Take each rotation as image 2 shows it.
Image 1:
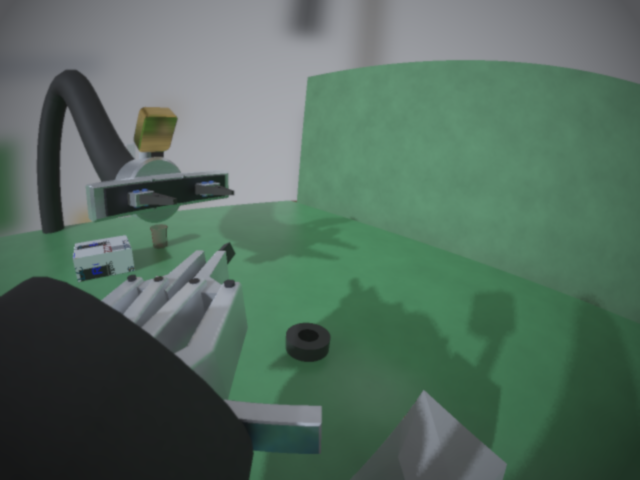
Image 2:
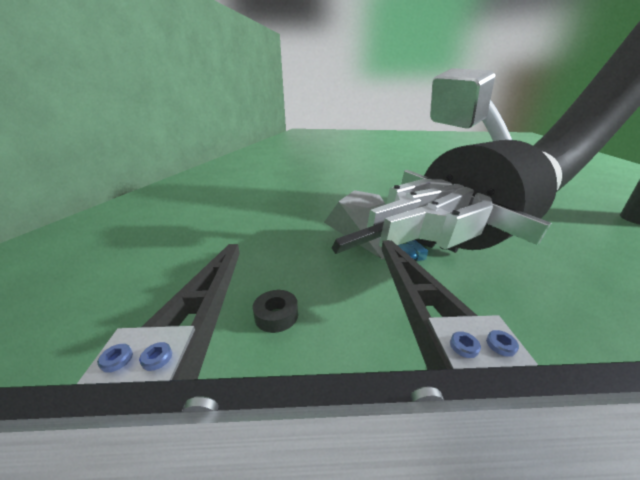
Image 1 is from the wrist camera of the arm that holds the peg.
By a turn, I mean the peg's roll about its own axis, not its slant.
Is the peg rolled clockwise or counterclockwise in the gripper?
Clockwise

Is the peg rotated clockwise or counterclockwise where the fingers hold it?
Clockwise

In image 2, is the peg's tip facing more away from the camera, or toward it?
Toward
